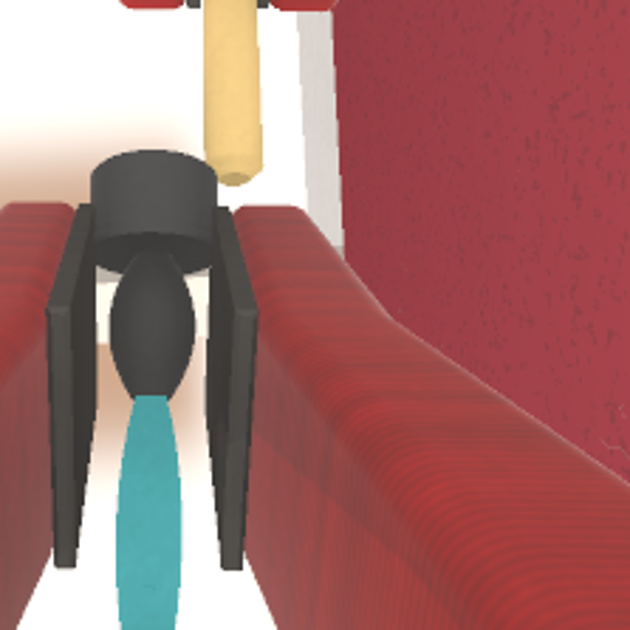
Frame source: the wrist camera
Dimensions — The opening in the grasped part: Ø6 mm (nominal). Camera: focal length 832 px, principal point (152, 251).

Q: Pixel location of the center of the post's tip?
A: (234, 179)

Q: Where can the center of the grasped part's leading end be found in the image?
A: (154, 177)

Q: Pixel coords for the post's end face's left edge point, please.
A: (218, 179)

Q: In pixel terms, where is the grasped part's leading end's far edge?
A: (157, 203)

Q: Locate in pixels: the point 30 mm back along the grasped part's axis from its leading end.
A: (149, 505)

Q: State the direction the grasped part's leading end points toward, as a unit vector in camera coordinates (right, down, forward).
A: [0.01, -0.94, 0.35]

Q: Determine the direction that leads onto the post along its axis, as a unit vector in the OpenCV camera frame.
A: [0.01, -0.94, 0.35]

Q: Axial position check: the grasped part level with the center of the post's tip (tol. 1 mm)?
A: Yes

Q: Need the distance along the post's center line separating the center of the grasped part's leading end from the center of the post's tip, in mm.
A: 0.1 mm

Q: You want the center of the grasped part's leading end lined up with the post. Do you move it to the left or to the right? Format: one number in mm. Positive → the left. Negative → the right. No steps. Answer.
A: -7.6

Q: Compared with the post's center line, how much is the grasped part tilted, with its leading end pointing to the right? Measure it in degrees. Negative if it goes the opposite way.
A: 0

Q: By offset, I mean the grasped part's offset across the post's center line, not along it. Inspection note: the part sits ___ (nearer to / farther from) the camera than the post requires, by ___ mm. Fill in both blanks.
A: Nearer to, 1.0 mm

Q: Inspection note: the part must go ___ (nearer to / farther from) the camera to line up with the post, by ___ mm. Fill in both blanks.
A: Farther from, 1.0 mm
